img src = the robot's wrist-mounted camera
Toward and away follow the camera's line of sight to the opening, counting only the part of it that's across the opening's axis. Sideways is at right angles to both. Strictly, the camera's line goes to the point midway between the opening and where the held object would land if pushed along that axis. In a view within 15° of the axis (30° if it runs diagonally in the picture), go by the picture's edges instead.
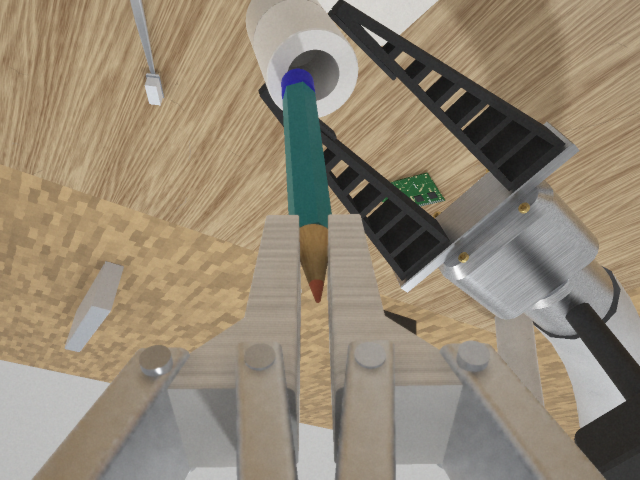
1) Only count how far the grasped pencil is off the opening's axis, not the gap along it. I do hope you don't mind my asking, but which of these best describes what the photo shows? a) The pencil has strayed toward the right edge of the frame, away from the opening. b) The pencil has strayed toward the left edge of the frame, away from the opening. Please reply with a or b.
b
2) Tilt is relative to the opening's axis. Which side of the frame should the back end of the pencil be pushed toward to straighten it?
Right
